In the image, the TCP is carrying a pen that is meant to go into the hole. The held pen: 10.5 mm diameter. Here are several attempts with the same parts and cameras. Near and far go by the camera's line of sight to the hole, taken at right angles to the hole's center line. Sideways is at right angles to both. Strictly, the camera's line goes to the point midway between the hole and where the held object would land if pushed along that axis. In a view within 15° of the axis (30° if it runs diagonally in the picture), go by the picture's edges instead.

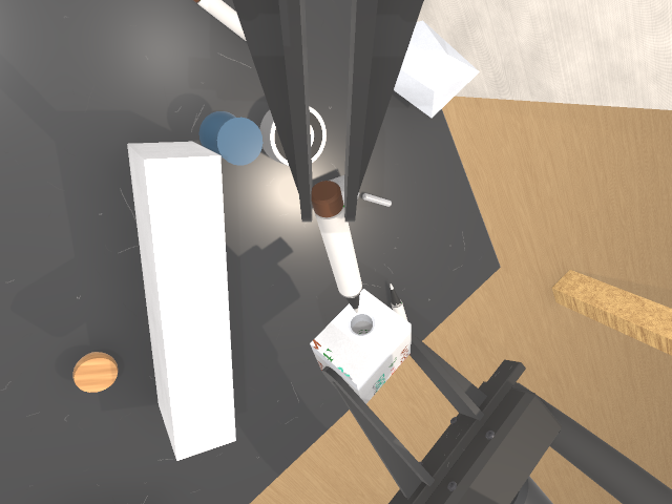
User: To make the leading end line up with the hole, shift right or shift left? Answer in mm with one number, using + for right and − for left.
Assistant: 1.2
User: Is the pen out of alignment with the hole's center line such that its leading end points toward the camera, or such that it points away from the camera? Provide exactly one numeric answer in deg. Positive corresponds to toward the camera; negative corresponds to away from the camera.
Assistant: 2
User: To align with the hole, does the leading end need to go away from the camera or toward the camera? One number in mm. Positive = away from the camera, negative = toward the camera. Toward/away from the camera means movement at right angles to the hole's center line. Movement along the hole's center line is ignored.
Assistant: 1.6
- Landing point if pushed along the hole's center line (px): x=359, y=326

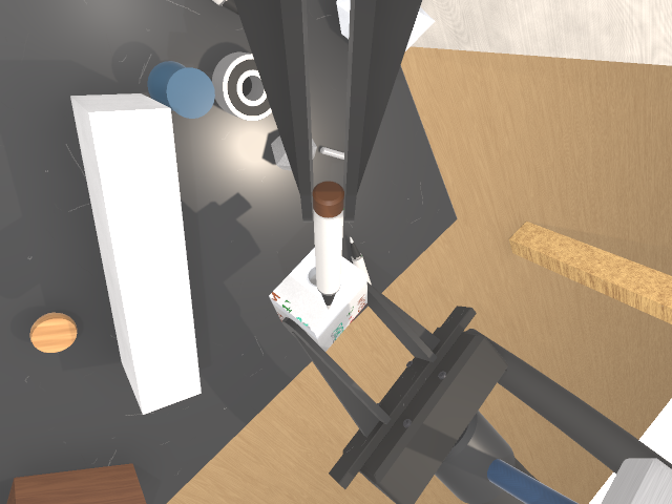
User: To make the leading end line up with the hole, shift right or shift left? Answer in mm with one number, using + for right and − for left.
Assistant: -0.9
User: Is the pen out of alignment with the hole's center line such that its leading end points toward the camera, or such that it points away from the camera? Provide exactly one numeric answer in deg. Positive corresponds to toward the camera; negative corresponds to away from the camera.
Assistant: 4
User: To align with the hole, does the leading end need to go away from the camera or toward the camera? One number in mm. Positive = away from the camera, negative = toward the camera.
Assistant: 23.0
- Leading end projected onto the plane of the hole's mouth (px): x=330, y=314

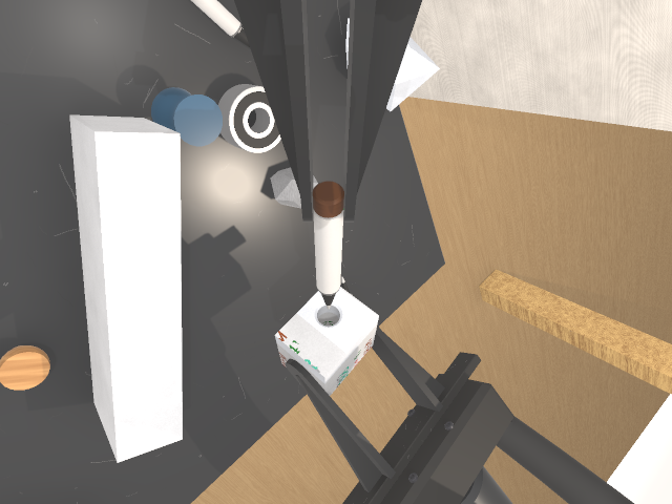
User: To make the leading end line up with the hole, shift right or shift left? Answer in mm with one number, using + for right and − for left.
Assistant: 0.0
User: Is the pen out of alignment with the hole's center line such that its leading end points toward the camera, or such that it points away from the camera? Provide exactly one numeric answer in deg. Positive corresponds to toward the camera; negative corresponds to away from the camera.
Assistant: 0
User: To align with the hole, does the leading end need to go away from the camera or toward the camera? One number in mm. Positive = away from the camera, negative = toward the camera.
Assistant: 0.0
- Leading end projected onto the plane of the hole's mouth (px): x=328, y=314

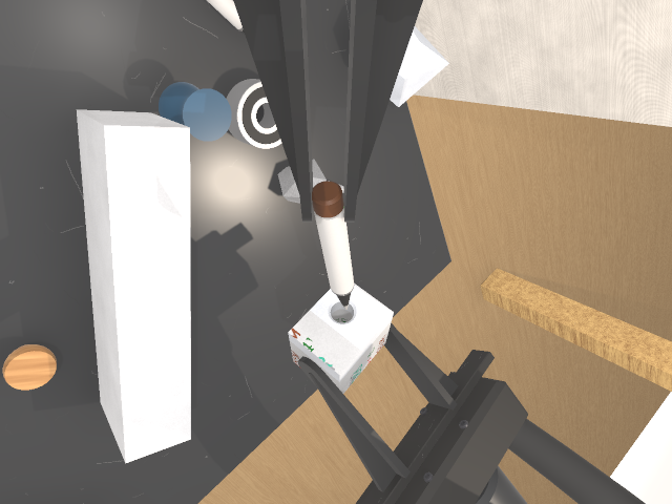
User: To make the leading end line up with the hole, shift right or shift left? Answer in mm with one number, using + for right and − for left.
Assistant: -1.8
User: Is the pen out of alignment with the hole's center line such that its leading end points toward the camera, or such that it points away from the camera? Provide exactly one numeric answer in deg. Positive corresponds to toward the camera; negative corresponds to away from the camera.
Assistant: 0
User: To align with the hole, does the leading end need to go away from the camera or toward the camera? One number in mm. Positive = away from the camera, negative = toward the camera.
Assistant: -0.1
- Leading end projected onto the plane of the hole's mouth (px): x=346, y=311

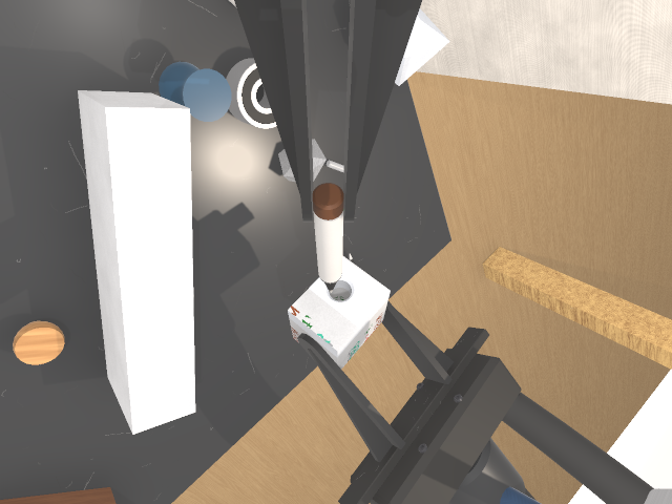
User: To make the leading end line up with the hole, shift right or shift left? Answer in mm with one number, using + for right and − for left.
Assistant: 4.6
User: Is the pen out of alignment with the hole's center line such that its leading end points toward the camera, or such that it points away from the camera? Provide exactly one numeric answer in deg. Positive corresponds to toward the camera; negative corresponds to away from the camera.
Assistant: -4
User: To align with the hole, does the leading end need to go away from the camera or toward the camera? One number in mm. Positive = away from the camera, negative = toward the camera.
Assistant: 2.7
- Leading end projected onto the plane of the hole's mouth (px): x=330, y=294

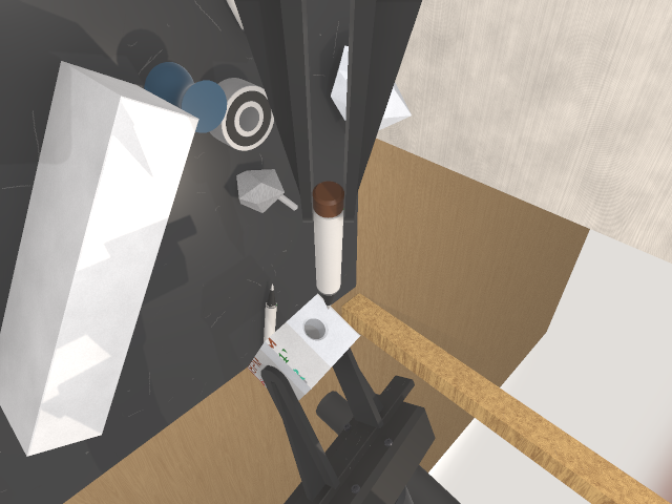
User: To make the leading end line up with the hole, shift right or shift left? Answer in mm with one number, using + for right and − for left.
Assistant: 1.3
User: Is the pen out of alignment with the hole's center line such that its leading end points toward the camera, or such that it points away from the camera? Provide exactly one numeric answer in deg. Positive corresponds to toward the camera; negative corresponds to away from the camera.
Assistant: -13
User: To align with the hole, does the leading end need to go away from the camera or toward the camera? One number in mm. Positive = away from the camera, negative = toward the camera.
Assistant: -1.0
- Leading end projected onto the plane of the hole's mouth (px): x=314, y=324

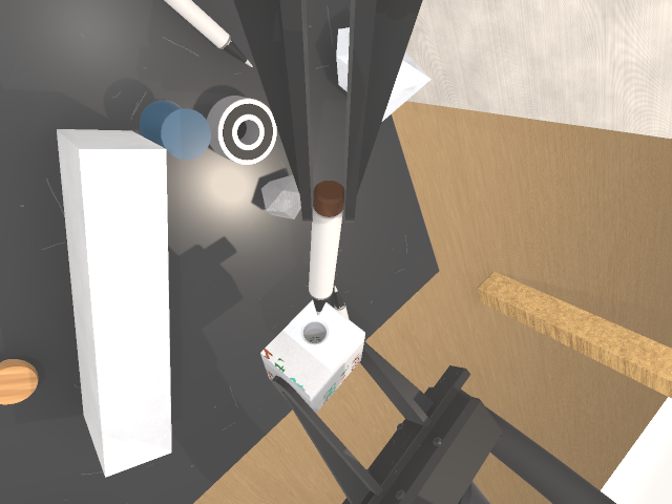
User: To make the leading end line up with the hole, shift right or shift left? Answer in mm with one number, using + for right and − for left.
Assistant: -2.2
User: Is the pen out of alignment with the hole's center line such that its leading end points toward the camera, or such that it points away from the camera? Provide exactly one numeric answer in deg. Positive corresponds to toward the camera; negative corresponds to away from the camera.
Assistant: 3
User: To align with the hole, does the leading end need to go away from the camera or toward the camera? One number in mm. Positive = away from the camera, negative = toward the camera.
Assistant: -3.7
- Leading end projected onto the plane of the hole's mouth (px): x=318, y=324

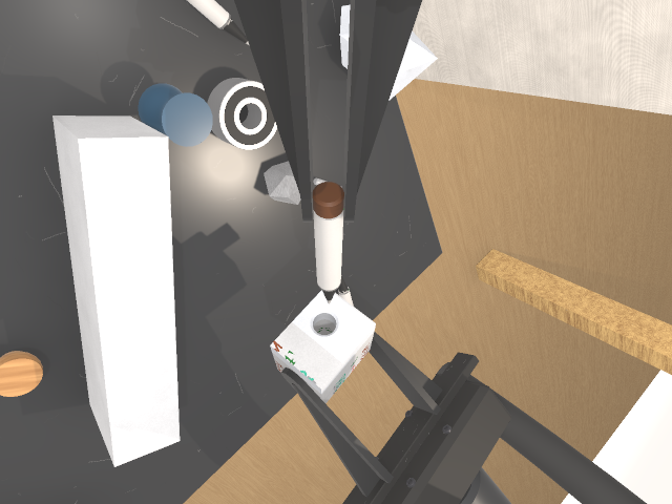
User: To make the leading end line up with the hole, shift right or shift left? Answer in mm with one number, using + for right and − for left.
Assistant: -2.3
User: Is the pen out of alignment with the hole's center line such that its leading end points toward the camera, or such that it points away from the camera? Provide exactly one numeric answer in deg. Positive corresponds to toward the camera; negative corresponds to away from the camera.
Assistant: 1
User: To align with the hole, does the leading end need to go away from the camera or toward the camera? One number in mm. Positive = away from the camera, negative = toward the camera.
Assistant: -8.5
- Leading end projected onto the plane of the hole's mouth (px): x=329, y=306
